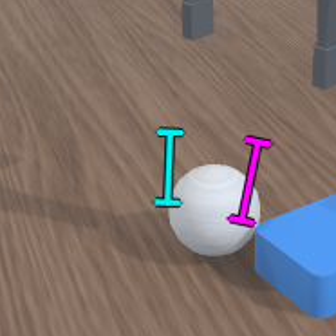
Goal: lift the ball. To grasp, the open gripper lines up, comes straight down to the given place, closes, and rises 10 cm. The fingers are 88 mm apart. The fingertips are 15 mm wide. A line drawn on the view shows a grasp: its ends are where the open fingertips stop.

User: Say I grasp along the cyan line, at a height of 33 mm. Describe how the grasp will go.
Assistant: A finger hits the ball on the way in.
